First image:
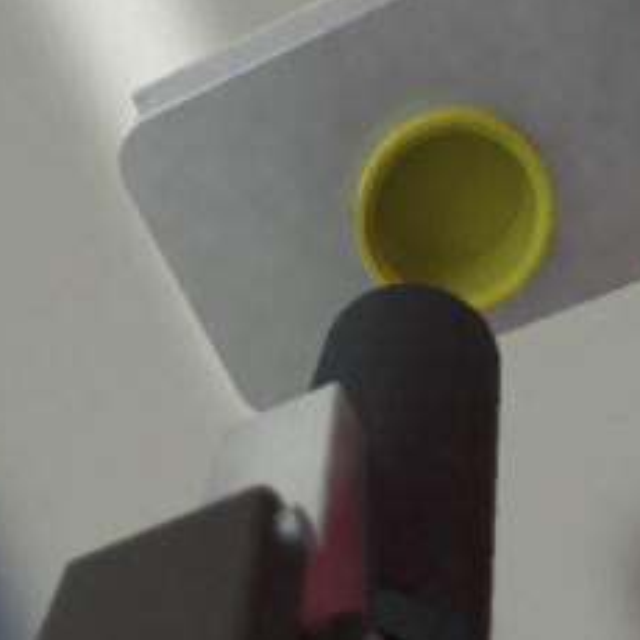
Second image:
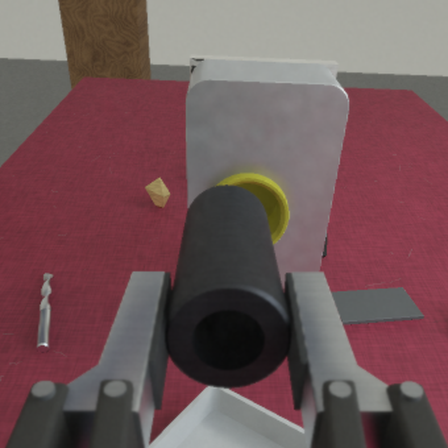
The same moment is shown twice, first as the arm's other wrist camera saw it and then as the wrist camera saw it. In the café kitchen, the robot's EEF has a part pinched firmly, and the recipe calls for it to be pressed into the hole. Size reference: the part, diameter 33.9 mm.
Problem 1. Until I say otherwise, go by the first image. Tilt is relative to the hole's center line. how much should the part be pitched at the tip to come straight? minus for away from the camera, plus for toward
-1.6°
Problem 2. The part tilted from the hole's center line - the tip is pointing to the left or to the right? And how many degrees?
Right, 7.0°
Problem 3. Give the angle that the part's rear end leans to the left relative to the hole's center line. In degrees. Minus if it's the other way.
7.0
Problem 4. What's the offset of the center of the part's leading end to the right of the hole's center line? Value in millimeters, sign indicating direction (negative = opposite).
-12.7
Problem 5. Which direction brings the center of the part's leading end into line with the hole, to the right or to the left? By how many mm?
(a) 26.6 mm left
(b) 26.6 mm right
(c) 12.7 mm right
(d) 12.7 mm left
c
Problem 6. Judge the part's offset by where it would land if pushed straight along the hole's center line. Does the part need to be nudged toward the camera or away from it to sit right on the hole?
Toward it
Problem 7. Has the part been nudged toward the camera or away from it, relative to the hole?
Away from it
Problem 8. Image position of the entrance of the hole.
(455, 221)
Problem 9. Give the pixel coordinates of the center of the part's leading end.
(410, 369)
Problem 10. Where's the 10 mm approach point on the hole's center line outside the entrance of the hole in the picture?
(459, 237)
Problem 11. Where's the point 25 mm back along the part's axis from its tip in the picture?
(398, 439)
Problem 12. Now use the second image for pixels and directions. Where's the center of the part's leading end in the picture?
(226, 225)
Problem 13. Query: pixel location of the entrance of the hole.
(246, 217)
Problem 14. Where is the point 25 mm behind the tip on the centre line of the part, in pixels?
(226, 250)
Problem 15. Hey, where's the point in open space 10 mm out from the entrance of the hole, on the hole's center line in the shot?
(247, 227)
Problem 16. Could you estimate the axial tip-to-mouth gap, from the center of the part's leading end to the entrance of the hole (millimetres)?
37.4 mm
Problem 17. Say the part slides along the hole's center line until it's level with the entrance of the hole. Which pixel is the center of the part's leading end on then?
(226, 187)
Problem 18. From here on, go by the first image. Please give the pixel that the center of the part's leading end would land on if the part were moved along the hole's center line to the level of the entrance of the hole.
(405, 295)
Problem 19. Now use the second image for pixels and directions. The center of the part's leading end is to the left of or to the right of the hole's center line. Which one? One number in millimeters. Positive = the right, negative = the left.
-9.1
